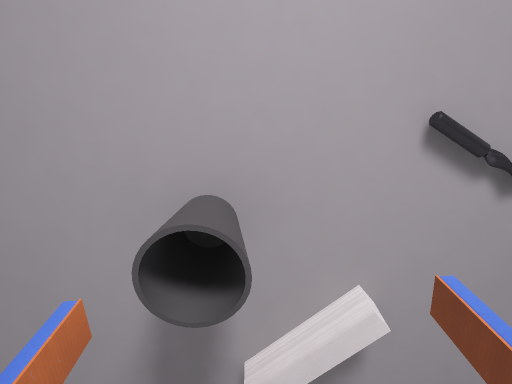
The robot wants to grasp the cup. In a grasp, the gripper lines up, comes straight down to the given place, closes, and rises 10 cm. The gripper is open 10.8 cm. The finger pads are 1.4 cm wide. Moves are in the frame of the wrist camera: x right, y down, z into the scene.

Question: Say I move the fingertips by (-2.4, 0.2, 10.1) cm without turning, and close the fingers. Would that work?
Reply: Yes
